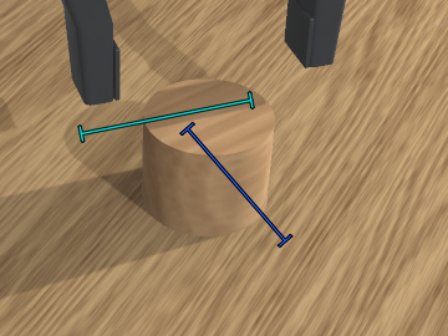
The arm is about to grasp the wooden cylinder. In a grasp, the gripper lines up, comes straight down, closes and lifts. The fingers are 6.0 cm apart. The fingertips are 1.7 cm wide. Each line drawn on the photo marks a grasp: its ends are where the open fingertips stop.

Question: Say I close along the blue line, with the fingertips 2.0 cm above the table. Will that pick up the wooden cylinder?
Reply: No
